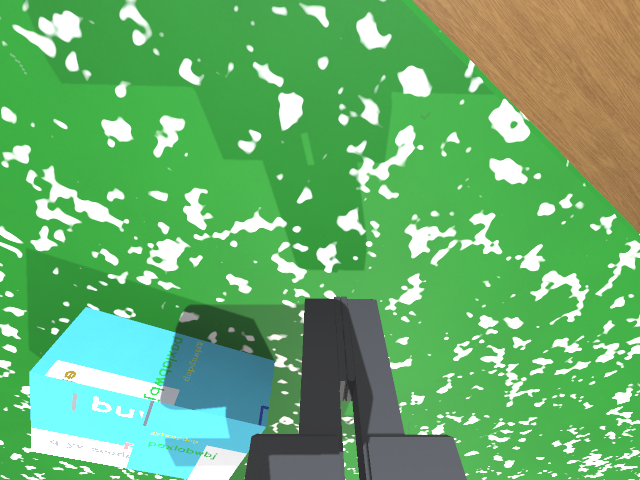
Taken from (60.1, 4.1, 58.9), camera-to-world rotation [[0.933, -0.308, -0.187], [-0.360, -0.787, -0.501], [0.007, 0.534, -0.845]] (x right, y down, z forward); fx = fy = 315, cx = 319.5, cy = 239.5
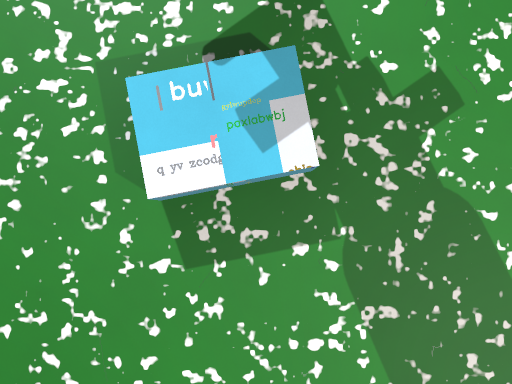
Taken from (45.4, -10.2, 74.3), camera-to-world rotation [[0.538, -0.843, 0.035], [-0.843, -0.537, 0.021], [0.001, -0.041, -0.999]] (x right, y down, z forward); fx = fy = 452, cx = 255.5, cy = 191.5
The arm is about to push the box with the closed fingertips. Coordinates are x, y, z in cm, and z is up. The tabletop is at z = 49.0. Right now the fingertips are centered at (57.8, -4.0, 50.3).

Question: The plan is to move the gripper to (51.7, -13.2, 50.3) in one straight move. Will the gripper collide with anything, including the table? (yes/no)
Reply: no
